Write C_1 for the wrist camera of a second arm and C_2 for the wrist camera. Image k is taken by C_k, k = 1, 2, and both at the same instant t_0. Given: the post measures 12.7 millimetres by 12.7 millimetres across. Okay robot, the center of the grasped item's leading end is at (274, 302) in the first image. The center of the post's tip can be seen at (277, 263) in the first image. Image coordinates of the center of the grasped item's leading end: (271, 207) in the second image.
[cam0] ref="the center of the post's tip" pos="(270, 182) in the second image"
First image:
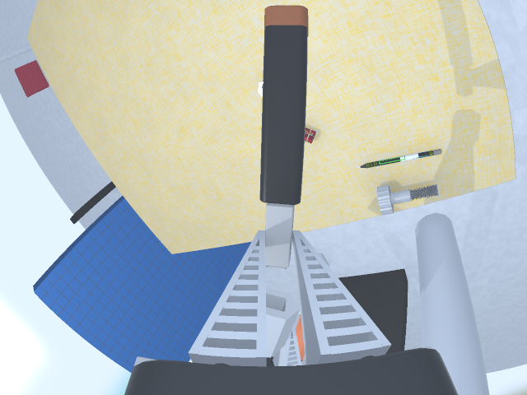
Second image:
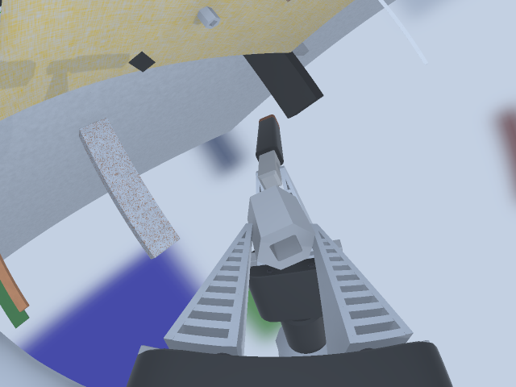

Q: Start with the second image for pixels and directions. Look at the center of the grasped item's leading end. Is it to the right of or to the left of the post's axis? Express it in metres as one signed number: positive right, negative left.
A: 0.001

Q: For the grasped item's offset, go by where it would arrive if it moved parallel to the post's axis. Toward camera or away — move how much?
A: 1 mm toward the camera.

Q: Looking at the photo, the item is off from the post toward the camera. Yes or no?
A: No

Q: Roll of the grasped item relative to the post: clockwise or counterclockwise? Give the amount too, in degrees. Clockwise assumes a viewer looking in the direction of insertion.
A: Clockwise, 1 deg

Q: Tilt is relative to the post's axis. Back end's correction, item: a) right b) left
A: b
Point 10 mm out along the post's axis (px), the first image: (276, 278)
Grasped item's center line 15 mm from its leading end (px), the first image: (268, 320)
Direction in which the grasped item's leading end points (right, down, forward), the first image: [0.23, -0.94, -0.25]
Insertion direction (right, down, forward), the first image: [0.03, -0.96, -0.29]
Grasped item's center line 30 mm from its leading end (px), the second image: (284, 244)
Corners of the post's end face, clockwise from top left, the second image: (259, 178), (274, 173), (280, 185), (265, 191)
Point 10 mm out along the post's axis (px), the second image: (270, 190)
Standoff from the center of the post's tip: 0.026 m
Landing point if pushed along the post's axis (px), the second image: (271, 184)
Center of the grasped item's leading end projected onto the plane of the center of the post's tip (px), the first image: (277, 264)

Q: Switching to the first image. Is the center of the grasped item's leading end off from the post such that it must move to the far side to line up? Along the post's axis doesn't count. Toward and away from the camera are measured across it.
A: Yes

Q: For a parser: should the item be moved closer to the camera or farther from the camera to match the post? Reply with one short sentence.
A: It should be moved farther from the camera.
